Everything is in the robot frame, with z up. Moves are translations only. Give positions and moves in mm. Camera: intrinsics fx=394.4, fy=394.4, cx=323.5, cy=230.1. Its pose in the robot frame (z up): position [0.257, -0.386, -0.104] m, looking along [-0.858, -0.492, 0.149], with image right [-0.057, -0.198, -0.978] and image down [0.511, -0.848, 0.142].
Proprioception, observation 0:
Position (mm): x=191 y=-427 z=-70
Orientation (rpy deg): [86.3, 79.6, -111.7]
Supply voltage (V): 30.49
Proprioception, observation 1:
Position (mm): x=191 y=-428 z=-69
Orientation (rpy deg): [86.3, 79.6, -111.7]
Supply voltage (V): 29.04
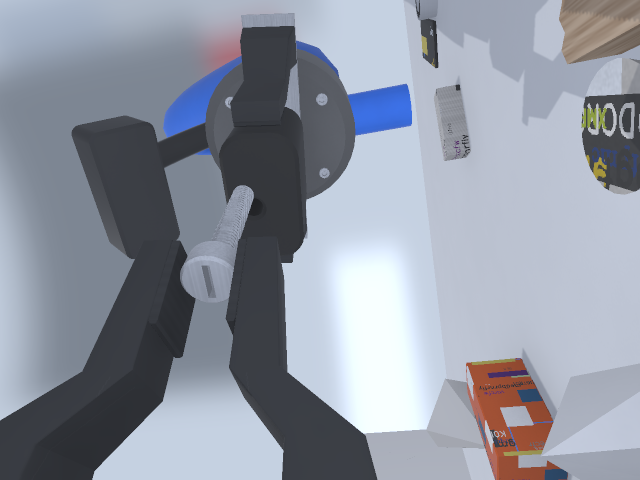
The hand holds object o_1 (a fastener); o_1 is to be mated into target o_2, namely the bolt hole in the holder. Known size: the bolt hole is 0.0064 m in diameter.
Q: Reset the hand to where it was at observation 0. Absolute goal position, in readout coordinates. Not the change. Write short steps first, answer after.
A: Now at x=191 y=-428 z=-69
Move by x=0 y=1 z=-1
x: 191 + 0 = 191
y: -428 + 1 = -427
z: -69 - 1 = -70
=> x=191 y=-427 z=-70
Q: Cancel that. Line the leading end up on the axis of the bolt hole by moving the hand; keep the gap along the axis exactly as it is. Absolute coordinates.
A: x=191 y=-438 z=-67
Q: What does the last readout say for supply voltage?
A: 29.04 V
